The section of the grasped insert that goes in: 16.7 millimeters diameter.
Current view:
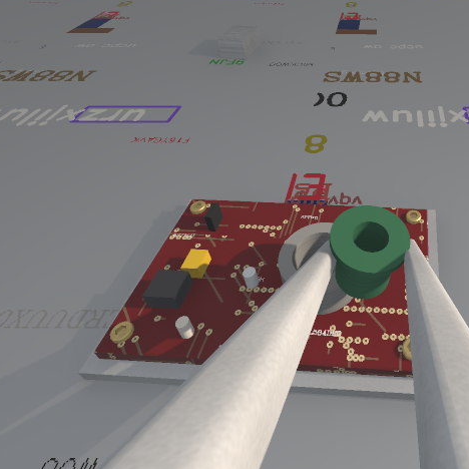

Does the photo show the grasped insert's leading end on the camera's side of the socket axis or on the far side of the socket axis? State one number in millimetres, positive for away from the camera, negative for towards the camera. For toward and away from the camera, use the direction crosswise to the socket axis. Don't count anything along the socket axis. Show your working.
Bottom at (362, 272), socket at (319, 253)
Gap along the axis ≈ 1.5 mm
Pushed straight in, it lands at (362, 276)
Its miss has a component of 29.0 px towards the camera
Scale that way ≈ 2.73 px/mm
Offset = 29.0 / 2.73 = 10.6 mm
Final answer: -10.6

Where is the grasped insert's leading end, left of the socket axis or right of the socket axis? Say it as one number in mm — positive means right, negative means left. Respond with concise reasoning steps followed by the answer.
Bottom at (362, 272), socket at (319, 253)
Gap along the axis ≈ 1.5 mm
Pushed straight in, it lands at (362, 276)
Its miss has a component of 40.5 px right
Scale that way ≈ 3.24 px/mm
Offset = 40.5 / 3.24 = 12.5 mm
Final answer: 12.5

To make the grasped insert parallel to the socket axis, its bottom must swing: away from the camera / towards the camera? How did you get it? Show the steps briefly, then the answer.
Bottom at (362, 272)
10 mm back along its center line: (367, 253)
If it were straight, that would be at (361, 252)
The difference has a component of 1.6 px towards the camera
At about 2.9 px/mm, that's 1.6 / 2.9 = 0.6 mm
Its rear end leans asin(0.6 / 10) = 3° that way, so its bottom points away from the camera
Final answer: towards
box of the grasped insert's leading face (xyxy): [335, 249, 389, 299]
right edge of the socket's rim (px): (346, 249)
